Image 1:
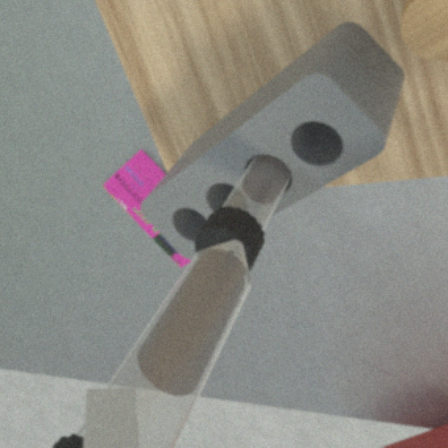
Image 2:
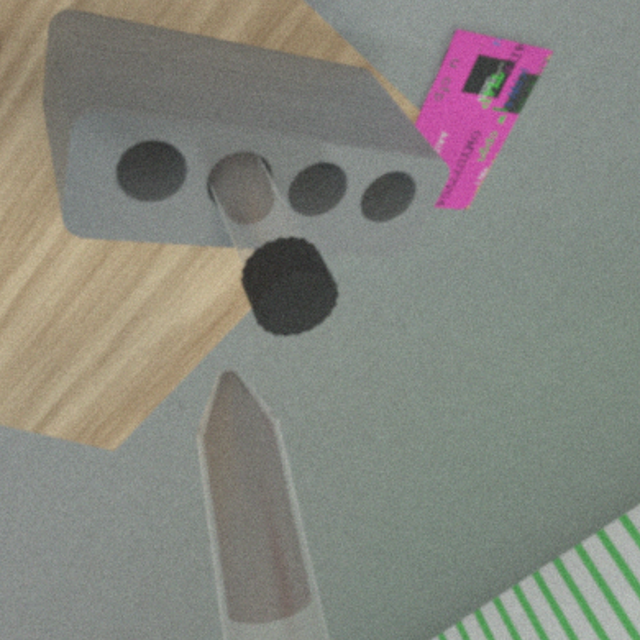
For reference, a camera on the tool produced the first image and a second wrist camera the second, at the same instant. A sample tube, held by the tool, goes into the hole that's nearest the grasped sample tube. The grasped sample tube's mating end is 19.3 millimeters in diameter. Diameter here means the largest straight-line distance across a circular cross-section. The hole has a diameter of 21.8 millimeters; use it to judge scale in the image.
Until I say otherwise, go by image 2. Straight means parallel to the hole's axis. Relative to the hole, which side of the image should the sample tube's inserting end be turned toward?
Left
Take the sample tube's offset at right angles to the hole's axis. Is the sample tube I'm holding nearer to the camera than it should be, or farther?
It's farther than it should be.
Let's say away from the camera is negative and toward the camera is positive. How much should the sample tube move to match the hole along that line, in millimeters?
+8.4 mm
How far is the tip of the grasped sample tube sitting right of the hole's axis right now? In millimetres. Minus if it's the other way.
+2.0
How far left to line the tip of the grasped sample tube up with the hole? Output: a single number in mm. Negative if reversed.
+2.0
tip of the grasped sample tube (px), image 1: [236, 246]
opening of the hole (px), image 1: [315, 144]
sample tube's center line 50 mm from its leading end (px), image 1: [180, 344]
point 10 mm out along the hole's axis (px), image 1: [310, 155]
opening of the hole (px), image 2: [152, 173]
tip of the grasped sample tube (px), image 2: [228, 373]
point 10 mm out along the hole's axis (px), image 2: [158, 192]
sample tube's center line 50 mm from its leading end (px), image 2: [262, 562]
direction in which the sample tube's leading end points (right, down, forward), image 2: [-0.20, -0.75, 0.63]
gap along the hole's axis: 78.1 mm
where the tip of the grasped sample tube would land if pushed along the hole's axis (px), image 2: [166, 193]
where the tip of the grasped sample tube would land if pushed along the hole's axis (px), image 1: [295, 140]
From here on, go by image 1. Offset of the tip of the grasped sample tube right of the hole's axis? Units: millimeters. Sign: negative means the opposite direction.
-8.3
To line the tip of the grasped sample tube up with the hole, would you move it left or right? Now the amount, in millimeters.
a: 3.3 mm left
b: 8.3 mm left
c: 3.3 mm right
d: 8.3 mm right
d
